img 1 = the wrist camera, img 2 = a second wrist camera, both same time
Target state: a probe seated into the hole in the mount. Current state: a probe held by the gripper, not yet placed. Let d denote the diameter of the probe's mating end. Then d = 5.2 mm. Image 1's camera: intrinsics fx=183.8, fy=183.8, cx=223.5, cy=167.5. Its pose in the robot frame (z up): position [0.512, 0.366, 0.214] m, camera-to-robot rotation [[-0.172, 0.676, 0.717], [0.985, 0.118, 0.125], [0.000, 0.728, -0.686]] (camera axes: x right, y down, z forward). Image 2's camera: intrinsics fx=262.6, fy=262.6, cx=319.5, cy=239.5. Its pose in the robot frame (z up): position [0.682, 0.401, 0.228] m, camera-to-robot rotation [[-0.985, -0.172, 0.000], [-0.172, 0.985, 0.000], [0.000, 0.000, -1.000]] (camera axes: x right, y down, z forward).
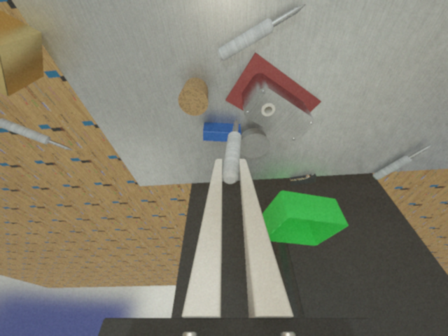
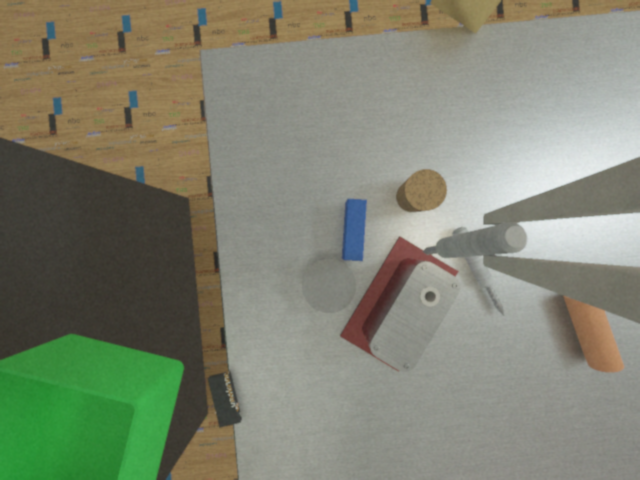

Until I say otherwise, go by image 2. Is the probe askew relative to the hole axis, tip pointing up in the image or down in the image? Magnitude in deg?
down, 6.4 degrees

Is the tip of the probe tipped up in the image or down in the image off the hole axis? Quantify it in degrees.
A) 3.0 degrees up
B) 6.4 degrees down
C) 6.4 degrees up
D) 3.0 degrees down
B

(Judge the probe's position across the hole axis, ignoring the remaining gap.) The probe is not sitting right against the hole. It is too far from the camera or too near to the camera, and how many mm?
Too near to the camera, by 16.6 mm.
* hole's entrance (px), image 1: [268, 110]
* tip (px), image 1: [236, 119]
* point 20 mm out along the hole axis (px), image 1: [271, 121]
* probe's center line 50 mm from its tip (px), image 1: [233, 150]
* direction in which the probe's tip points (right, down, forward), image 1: [0.11, -0.71, 0.70]
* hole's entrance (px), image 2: [430, 296]
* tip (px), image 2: [423, 251]
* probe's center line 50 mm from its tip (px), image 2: [464, 244]
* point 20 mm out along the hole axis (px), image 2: [443, 303]
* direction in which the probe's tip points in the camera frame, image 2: [-0.02, 0.11, 0.99]
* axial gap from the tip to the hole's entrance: 5.3 mm
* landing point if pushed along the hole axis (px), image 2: [420, 251]
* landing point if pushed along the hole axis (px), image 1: [236, 116]
